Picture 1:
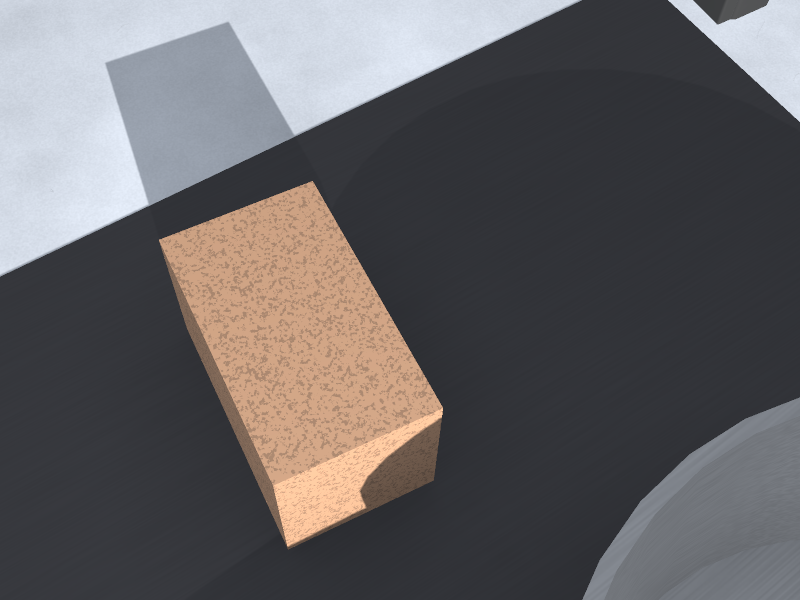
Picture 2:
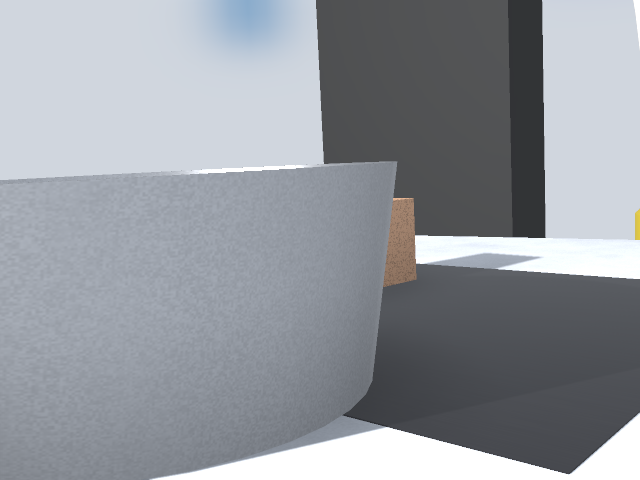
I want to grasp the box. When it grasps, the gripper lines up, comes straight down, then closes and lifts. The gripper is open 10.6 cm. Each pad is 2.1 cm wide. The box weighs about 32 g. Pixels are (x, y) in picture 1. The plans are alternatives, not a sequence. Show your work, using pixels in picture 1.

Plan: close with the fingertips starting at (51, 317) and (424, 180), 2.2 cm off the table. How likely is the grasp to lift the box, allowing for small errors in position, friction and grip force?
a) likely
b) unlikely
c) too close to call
Way in: clear.
The fingers overlap it by 2.2 cm from their tips.
Width at the pads: 4.0 cm
Once gripped, the pads press on it head-on.
Weight: about 32 g
Center of mass: (300, 363), 3.4 cm horizontally from the middle of where it's gripped
The pads can hold that.
Answer: a

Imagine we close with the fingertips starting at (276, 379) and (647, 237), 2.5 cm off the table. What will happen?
Way in: a finger hits the box at (278, 380).
Answer: A finger hits the box on the way in.

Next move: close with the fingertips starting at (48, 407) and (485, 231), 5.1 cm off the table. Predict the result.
Way in: clear.
Between the pads: nothing. They close 0.7 cm short of it.
Answer: The fingers miss it, and close on air.

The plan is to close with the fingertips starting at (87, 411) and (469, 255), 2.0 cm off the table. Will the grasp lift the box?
Way in: clear.
The fingers overlap it by 2.4 cm from their tips.
Width at the pads: 4.0 cm
Once gripped, the pads press on it head-on.
Weight: about 32 g
Center of mass: (300, 363), 1.1 cm horizontally from the middle of where it's gripped
The pads can hold that.
Answer: Yes.

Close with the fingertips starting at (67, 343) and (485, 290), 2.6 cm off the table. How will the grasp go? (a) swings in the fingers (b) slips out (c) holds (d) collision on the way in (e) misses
Way in: clear.
The fingers overlap it by 1.8 cm from their tips.
Width at the pads: 4.6 cm
Once gripped, the pads press on it about 10° from head-on.
Weight: about 32 g
Center of mass: (300, 363), 1.3 cm horizontally from the middle of where it's gripped
The pads can hold that.
Answer: c

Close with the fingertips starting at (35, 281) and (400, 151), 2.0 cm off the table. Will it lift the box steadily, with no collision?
Way in: clear.
Between the pads: nothing. They close 0.6 cm to the side of it.
Answer: No
